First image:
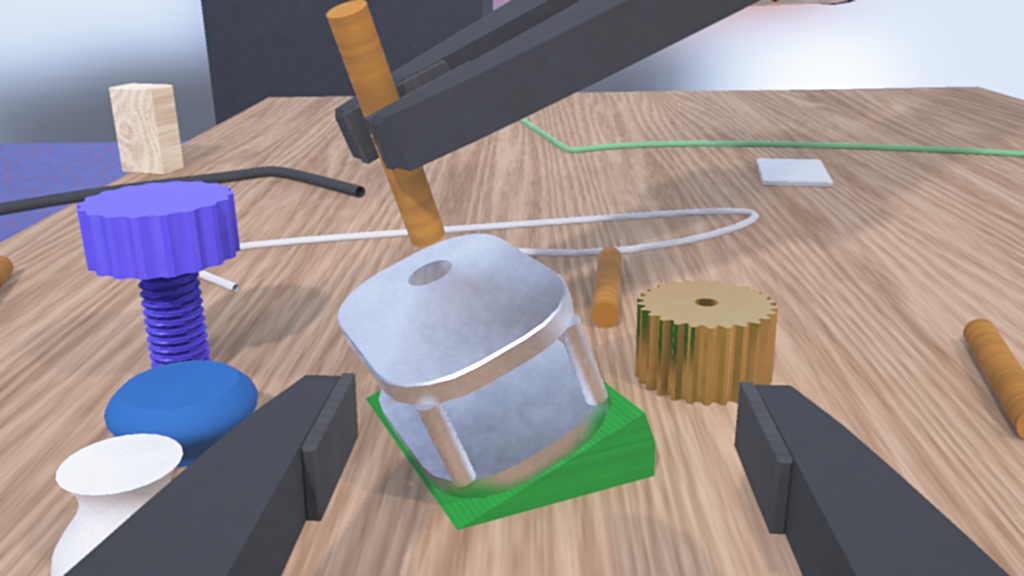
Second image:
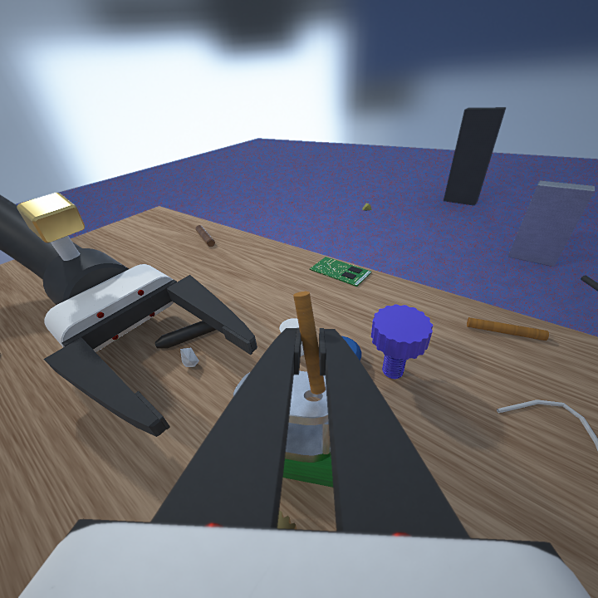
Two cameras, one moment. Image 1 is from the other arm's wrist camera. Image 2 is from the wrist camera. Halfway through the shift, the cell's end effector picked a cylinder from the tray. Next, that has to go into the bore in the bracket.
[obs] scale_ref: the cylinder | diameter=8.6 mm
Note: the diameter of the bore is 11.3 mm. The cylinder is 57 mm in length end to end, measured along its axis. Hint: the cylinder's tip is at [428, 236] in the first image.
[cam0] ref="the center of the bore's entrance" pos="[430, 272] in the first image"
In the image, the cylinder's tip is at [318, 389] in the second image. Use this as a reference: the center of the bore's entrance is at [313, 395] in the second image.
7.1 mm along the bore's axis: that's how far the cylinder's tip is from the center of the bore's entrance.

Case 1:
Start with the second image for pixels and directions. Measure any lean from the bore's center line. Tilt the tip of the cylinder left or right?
Left
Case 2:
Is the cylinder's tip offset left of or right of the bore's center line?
right
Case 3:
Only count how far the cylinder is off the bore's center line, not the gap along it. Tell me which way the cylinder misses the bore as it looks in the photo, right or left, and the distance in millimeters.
Right, 2.7 millimeters
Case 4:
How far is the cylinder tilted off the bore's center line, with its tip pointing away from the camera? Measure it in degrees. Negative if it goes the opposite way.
0
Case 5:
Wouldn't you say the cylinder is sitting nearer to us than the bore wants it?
Yes
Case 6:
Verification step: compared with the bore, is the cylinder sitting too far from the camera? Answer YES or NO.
NO
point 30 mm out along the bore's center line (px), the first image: [380, 161]
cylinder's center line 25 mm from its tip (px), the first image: [395, 146]
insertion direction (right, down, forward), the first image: [0.33, 0.83, 0.45]
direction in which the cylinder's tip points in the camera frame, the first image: [0.24, 0.78, 0.58]
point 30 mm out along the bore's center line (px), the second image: [314, 349]
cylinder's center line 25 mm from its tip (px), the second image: [311, 350]
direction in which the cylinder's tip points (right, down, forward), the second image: [0.17, 0.94, 0.29]
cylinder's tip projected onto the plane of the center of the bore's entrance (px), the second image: [317, 400]
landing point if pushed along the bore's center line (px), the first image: [438, 261]
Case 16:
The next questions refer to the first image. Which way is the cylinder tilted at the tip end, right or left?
Left
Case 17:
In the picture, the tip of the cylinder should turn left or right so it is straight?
right
